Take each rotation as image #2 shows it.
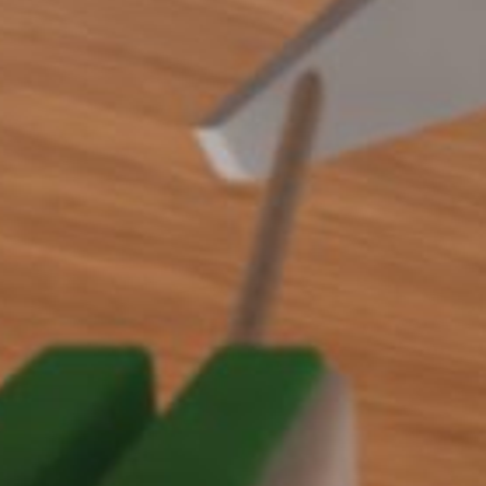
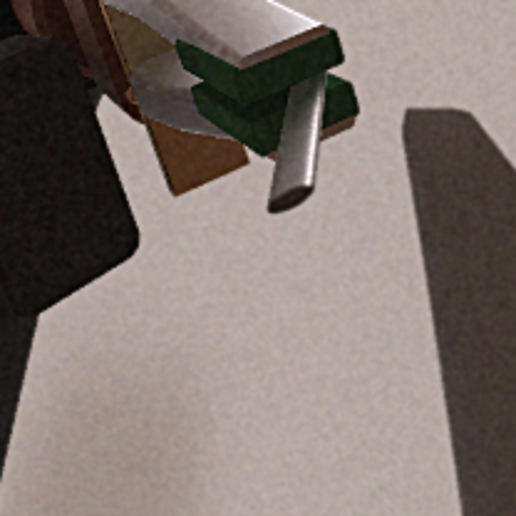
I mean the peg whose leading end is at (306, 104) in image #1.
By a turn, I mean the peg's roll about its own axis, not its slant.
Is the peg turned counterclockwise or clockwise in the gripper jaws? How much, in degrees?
Counterclockwise, 15.4 degrees
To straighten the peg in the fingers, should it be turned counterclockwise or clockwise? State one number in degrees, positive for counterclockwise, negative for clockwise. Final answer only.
-15.4
